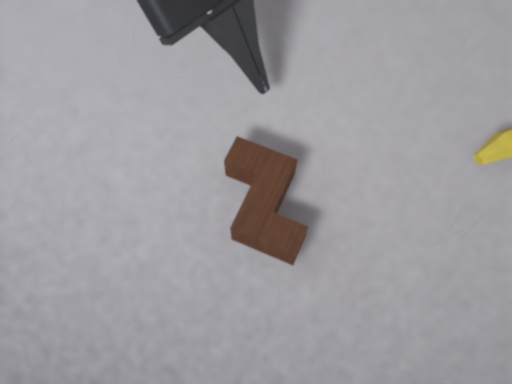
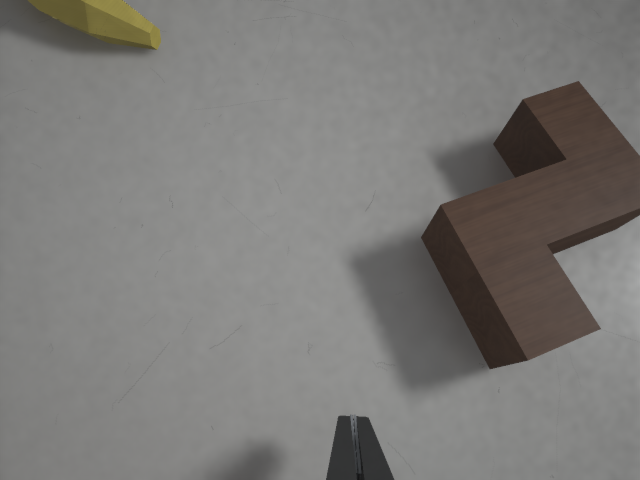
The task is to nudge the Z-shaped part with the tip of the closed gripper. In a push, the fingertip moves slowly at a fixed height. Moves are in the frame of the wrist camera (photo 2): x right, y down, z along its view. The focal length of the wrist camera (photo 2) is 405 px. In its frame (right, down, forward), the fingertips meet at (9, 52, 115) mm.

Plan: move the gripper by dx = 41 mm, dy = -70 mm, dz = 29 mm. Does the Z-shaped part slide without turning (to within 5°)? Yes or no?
No
